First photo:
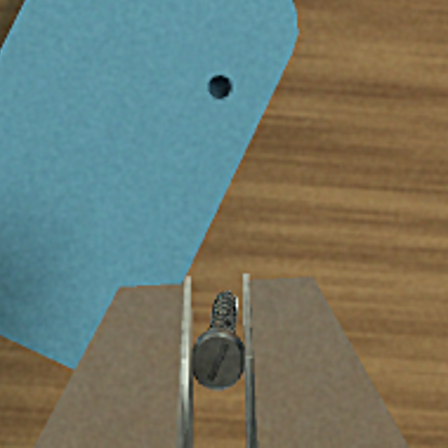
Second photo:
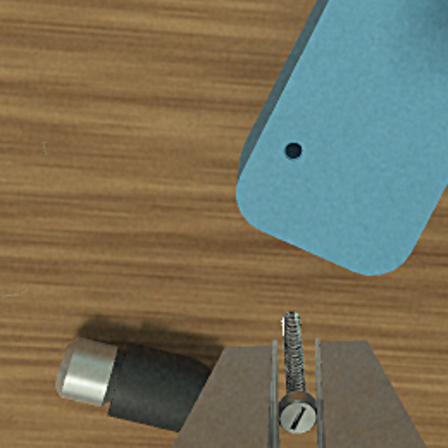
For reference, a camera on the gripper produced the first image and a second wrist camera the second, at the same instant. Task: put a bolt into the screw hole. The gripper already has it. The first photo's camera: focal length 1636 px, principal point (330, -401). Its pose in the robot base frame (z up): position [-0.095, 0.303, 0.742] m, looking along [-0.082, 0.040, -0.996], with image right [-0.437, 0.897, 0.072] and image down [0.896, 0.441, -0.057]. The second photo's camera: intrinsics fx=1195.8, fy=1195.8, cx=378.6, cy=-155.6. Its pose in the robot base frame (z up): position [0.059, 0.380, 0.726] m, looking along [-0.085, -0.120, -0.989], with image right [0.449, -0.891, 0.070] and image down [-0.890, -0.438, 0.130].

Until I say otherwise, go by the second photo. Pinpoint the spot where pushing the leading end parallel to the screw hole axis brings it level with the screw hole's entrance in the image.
(292, 129)
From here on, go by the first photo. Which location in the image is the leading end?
(225, 303)
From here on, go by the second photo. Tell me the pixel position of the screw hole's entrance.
(293, 151)
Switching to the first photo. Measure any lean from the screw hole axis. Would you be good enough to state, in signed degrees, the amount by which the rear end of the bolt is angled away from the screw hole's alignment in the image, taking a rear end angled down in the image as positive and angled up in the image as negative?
-6°
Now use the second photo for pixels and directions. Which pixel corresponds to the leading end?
(291, 318)
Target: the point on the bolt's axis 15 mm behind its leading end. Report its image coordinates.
(295, 380)
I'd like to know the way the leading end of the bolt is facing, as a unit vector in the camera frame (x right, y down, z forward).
[-0.11, -0.23, 0.97]
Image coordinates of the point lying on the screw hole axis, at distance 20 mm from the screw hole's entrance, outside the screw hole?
(293, 187)
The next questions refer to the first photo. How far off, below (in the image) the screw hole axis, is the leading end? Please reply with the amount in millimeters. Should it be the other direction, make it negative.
5
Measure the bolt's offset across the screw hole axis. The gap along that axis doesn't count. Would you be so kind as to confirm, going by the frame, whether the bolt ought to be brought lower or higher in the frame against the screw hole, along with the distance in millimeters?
Higher, 5 mm
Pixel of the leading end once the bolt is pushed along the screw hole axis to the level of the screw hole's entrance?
(221, 119)
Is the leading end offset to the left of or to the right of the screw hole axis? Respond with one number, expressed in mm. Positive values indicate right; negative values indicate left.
0
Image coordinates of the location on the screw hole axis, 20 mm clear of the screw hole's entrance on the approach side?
(220, 118)
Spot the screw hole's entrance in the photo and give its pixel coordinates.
(219, 87)
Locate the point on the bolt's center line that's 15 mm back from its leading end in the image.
(220, 340)
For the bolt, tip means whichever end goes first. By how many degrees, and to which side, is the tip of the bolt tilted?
3° to the right
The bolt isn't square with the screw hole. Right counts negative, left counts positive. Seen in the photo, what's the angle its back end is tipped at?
3°
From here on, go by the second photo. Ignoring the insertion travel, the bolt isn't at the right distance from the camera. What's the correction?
Move it farther from the camera.
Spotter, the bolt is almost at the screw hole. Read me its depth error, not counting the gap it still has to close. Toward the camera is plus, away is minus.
+5 mm
